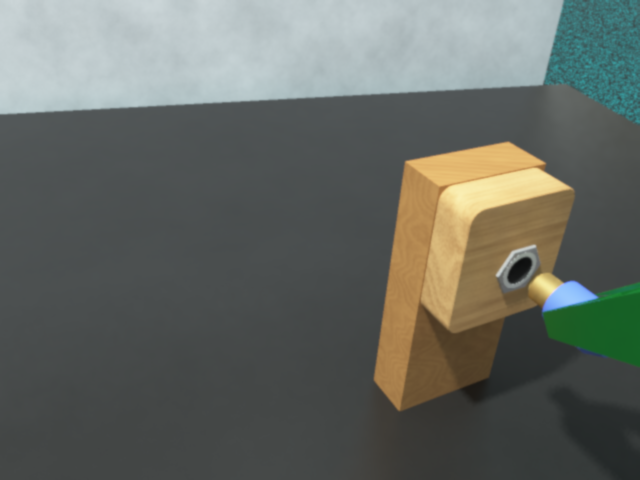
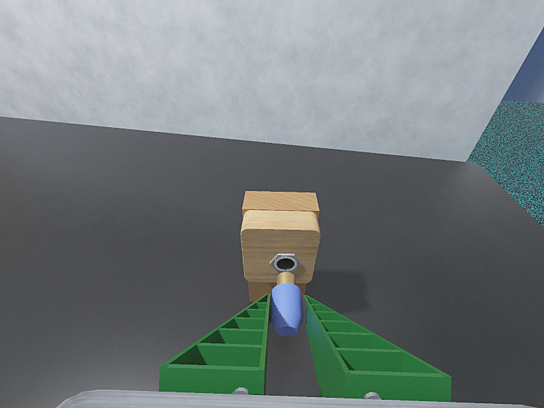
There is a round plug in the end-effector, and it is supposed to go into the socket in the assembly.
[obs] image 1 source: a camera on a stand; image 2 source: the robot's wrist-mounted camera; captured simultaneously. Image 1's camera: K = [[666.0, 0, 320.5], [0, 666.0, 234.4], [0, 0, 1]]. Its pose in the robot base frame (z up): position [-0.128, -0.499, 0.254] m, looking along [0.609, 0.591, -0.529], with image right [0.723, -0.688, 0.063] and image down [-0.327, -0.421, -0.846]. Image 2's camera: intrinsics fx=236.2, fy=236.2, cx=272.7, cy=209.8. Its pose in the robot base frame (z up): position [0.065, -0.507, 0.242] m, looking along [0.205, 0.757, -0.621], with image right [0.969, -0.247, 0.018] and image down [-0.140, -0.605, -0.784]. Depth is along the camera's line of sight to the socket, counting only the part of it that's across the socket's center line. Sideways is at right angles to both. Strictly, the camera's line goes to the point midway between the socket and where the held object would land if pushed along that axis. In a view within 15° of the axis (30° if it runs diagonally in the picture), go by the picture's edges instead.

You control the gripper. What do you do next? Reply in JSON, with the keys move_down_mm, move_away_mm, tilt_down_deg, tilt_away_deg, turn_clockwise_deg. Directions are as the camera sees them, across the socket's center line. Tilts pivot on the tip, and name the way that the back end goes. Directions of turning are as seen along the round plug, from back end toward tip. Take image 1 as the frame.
{"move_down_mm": 0.1, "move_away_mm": -0.1, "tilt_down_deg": 0, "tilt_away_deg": 0, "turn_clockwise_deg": 0}
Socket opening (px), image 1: (519, 270)
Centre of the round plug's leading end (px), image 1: (537, 283)
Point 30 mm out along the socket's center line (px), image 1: (571, 310)
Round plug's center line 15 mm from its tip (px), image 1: (563, 303)
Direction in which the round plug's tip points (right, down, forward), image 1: [-0.47, -0.49, 0.73]
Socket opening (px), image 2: (285, 264)
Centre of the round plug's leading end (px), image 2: (286, 275)
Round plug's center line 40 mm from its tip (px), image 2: (287, 329)
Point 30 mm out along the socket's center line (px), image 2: (286, 298)
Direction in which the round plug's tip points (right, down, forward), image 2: [0.03, -0.62, 0.78]
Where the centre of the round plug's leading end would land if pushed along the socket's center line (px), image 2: (285, 264)
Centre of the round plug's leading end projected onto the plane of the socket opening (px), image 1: (520, 270)

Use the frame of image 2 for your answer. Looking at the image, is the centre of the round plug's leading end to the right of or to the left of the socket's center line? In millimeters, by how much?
0 mm
